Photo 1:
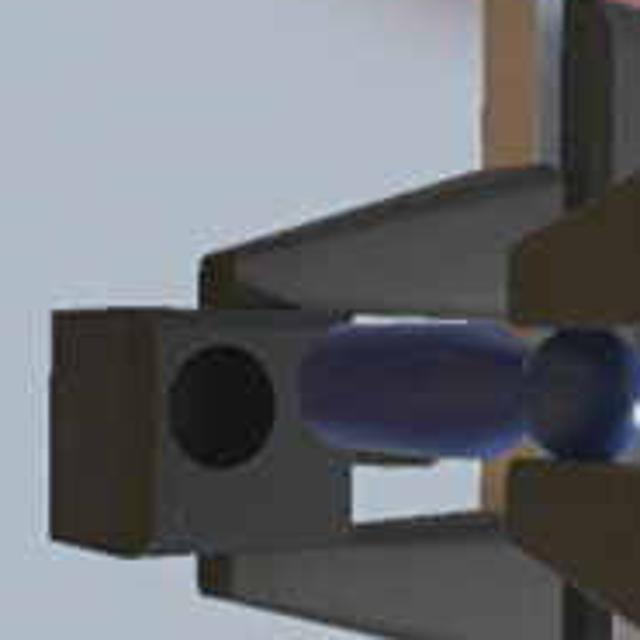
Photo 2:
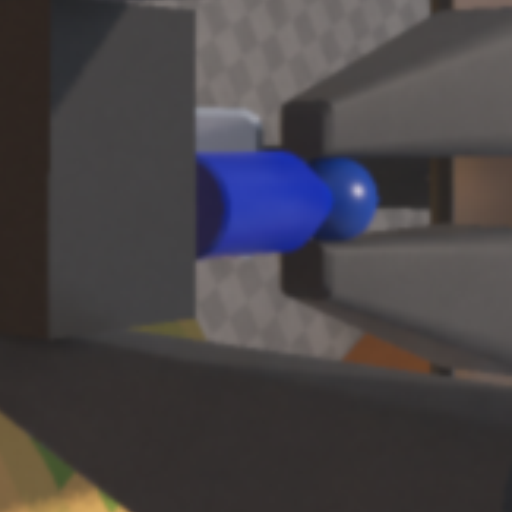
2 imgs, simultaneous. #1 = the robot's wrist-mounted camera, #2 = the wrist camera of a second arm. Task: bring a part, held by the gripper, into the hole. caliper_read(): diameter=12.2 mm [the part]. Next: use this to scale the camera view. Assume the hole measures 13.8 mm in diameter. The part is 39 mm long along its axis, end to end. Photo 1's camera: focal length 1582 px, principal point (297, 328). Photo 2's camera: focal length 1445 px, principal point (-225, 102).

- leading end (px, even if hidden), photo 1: (347, 386)
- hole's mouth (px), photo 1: (222, 406)
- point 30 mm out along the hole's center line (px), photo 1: (380, 416)
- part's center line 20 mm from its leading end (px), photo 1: (477, 390)
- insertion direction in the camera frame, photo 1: [-0.54, 0.01, 0.84]
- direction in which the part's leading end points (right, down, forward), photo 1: [-0.54, 0.01, 0.84]
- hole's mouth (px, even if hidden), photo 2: (39, 186)
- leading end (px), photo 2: (179, 206)
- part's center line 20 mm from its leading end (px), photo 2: (274, 201)
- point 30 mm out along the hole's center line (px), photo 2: (207, 181)
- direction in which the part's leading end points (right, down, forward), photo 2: [-0.75, -0.02, -0.66]
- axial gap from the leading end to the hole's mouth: 24.3 mm
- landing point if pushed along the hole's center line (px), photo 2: (40, 214)
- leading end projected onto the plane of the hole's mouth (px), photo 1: (223, 381)

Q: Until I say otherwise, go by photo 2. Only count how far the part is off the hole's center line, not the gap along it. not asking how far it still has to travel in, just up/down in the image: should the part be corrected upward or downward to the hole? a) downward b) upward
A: b

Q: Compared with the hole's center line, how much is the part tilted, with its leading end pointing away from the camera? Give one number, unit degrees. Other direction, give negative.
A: 0

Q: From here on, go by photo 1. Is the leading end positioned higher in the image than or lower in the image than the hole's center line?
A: higher

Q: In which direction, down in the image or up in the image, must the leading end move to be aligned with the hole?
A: down
